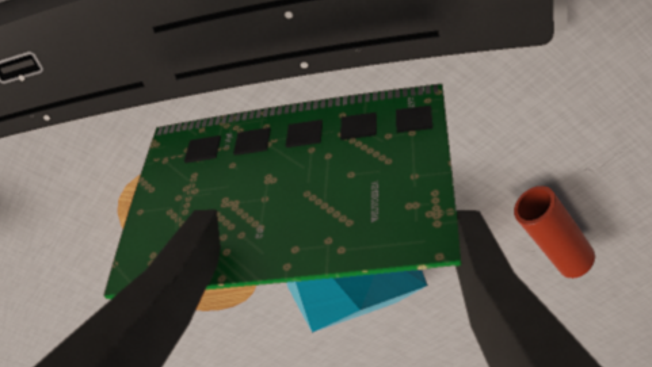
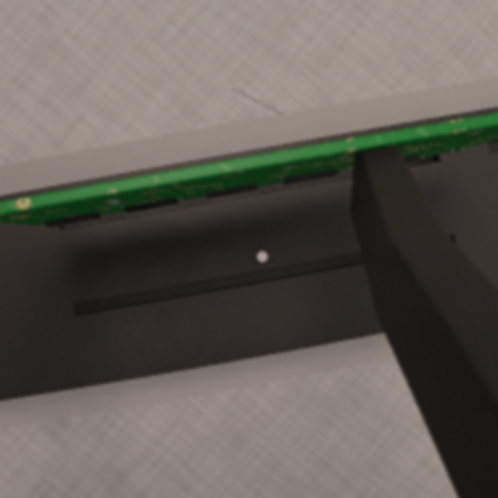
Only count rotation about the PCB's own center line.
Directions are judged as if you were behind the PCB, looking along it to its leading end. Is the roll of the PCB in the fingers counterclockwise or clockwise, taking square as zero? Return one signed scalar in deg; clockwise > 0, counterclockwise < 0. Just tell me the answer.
-10.5
